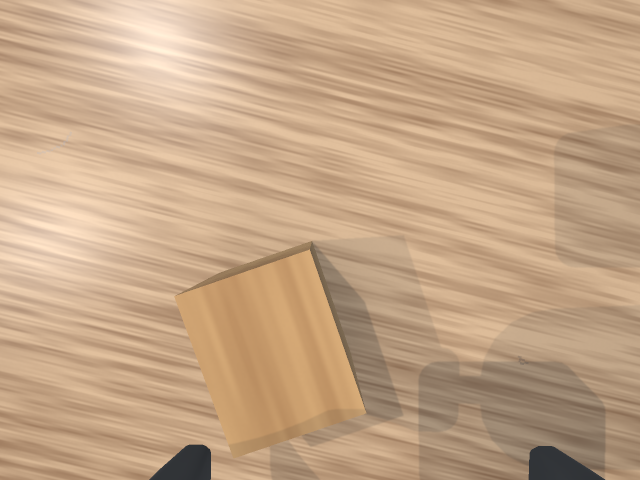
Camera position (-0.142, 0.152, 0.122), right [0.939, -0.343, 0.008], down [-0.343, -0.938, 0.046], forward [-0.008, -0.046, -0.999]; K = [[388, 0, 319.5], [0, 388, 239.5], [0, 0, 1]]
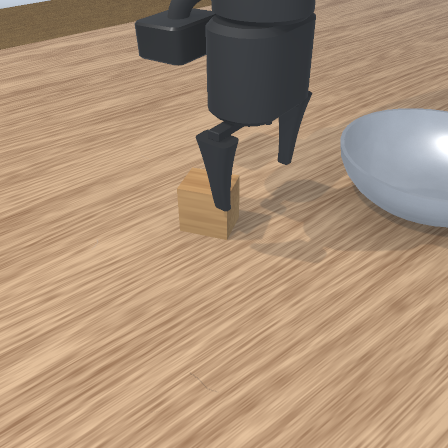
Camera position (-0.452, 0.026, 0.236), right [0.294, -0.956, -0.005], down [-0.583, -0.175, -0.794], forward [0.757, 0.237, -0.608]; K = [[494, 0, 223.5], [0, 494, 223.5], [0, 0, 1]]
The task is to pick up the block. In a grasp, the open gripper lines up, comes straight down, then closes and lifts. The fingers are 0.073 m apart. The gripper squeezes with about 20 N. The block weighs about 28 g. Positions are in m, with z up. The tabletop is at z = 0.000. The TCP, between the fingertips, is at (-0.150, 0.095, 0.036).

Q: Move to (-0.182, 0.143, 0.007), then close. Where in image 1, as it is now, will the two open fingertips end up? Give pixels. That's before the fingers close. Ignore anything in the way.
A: (77, 297) and (323, 298)

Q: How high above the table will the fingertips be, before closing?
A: 0.007 m

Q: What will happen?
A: A finger hits the block on the way in.

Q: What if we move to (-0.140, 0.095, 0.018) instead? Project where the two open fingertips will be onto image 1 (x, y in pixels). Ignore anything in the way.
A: (260, 412) and (524, 413)

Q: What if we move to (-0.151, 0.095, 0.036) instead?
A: (205, 467) and (523, 468)
